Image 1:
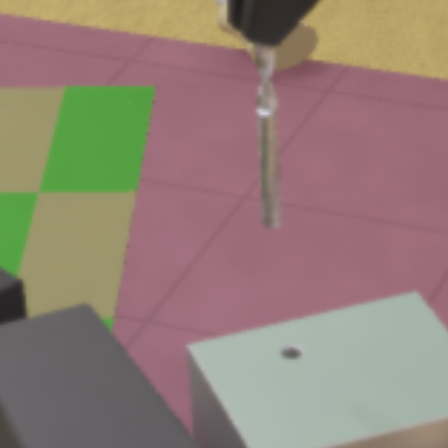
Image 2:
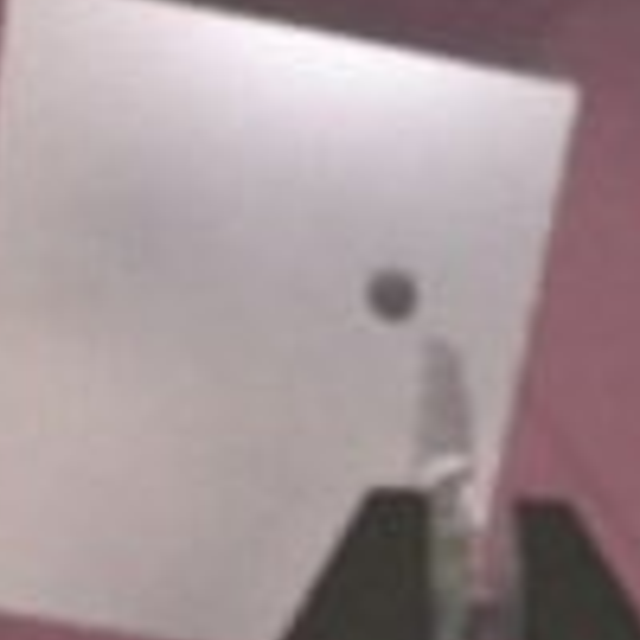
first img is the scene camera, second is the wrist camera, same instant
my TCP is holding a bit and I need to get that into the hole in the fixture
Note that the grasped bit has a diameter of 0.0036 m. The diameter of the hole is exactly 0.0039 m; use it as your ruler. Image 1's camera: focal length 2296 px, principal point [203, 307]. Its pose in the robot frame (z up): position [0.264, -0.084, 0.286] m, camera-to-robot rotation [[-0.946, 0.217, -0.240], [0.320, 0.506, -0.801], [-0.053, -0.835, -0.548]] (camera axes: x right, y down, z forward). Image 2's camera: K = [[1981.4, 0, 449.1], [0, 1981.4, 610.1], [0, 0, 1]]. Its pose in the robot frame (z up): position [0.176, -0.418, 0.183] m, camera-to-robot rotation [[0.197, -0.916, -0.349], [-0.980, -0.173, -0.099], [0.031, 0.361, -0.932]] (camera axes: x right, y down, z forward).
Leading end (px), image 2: [434, 367]
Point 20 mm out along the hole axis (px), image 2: [393, 364]
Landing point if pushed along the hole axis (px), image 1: [277, 348]
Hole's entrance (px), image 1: [291, 352]
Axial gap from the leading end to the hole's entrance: 27.6 mm
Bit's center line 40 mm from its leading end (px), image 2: [457, 603]
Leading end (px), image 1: [272, 224]
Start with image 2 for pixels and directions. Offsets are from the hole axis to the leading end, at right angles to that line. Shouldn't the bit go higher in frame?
No
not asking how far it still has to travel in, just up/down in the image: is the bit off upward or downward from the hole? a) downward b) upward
b
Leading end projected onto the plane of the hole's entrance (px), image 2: [425, 275]
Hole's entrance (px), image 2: [391, 298]
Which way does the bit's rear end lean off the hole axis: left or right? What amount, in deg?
0°
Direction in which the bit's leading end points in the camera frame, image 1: [0.05, 0.83, 0.55]
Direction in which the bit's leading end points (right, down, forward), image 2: [-0.03, -0.36, 0.93]
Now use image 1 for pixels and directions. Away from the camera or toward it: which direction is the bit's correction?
Toward the camera.
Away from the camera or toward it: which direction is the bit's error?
Away from the camera.
